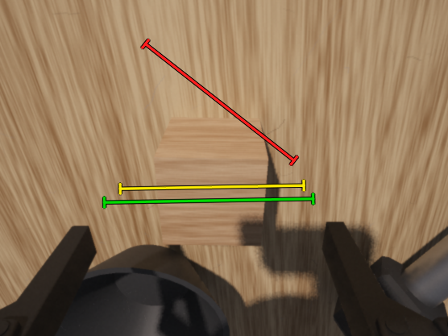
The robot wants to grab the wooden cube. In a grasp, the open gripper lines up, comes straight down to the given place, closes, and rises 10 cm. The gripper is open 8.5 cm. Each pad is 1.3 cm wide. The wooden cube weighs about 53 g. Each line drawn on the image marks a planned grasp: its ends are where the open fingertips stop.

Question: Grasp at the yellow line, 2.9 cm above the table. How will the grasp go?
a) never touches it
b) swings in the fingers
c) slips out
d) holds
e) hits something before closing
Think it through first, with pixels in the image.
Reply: Open fingertips: (120, 188) and (303, 185)
Way in: clear.
The fingers overlap it by 1.5 cm from their tips.
Width at the pads: 4.4 cm
Once gripped, the pads press on it head-on.
Weight: about 53 g
Center of mass: (213, 178), 0.1 cm horizontally from the middle of where it's gripped
The pads can hold that.
Answer: d
